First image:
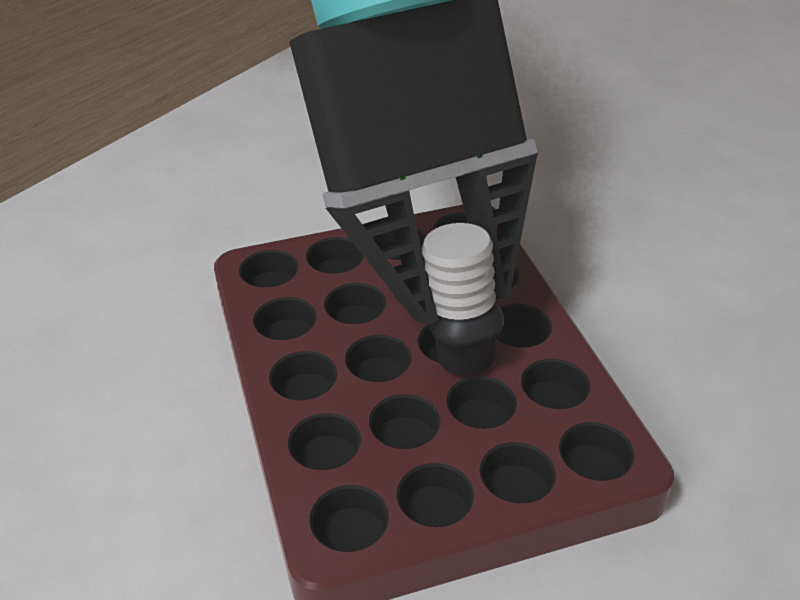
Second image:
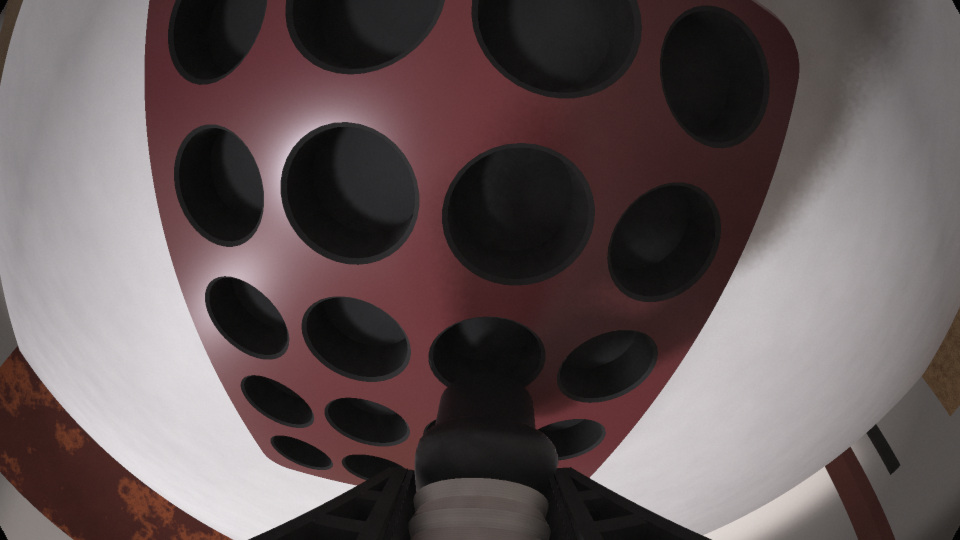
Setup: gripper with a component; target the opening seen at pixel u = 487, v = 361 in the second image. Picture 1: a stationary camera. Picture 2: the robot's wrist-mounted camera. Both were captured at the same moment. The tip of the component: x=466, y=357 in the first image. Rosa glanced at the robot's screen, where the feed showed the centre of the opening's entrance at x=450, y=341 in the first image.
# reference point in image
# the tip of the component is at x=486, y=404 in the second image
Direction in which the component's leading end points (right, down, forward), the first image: [0.11, 0.80, 0.59]
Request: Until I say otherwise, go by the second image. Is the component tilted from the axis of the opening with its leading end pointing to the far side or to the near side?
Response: Far side
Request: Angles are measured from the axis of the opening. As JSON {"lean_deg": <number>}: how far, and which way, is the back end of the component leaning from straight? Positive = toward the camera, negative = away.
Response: {"lean_deg": 7}
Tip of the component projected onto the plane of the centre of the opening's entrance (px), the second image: x=486, y=396
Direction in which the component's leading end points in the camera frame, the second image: [0.05, -0.41, 0.91]
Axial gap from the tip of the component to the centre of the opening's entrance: 2.9 mm
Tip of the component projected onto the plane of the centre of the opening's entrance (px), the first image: x=466, y=361
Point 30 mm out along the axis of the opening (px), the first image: x=452, y=290
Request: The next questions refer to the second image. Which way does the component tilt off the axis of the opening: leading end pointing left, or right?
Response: Right
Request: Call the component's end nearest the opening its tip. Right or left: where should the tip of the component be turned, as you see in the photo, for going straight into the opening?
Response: left
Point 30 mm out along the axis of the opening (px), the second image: x=489, y=471
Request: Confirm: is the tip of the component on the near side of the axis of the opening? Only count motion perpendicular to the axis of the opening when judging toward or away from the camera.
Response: No
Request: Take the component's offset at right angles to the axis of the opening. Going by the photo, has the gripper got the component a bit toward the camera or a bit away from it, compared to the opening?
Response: A bit away from the camera, 14.5 mm.
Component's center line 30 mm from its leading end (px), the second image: x=481, y=501
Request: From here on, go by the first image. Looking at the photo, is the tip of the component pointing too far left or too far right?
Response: It's pointing too far right.
